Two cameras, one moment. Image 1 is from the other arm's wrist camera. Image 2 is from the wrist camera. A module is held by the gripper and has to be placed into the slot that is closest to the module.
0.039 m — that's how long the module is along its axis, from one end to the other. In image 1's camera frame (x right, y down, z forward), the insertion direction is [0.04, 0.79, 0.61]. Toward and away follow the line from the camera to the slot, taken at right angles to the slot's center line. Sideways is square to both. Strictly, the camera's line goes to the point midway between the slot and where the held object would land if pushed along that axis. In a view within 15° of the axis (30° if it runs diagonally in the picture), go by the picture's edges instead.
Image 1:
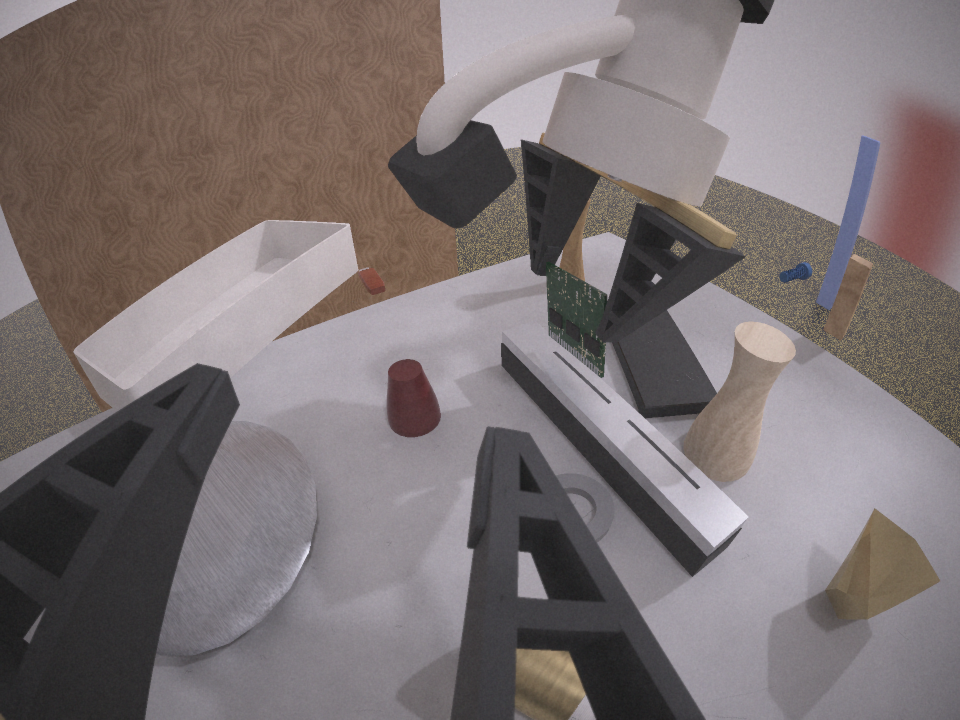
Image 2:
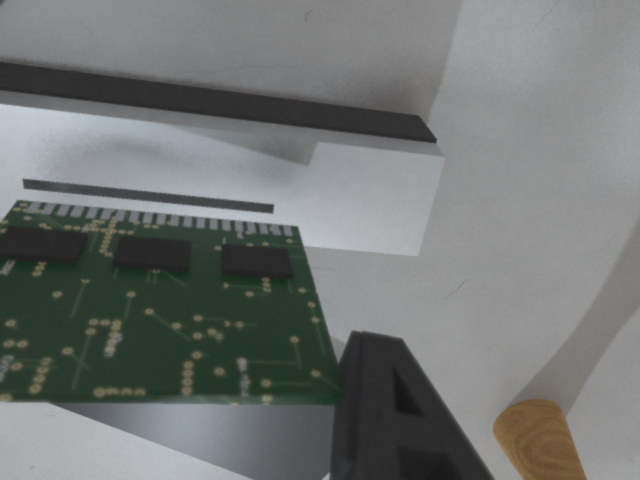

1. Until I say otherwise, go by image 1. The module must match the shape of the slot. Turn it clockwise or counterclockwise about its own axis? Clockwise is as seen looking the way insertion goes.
counterclockwise

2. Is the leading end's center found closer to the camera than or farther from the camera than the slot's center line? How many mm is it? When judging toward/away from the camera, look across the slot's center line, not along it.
farther, 2.2 mm

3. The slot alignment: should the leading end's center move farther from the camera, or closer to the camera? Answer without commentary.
closer

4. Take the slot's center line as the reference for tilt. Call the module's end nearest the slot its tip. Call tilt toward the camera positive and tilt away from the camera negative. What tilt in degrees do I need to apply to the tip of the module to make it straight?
-4.1°

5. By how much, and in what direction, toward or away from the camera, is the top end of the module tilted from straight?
4.1° away from the camera
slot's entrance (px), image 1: [580, 375]
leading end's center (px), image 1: [574, 355]
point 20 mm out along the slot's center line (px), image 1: [585, 341]
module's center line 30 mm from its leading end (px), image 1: [574, 295]
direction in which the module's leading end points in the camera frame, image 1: [0.10, 0.84, 0.54]
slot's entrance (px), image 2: [152, 196]
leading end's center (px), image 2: [166, 217]
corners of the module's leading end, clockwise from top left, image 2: [19, 199], [296, 225], [294, 233], [20, 208]
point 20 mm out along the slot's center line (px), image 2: [122, 256]
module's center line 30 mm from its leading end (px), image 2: [145, 340]
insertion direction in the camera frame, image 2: [-0.06, -0.50, 0.87]
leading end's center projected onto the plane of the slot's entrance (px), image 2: [177, 191]
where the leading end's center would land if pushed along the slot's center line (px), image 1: [572, 371]

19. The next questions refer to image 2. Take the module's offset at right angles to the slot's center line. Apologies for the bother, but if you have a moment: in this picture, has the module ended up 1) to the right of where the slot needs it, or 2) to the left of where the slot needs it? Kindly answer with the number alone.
1

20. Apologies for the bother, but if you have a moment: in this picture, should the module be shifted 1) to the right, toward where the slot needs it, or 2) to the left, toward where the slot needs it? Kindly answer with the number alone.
2
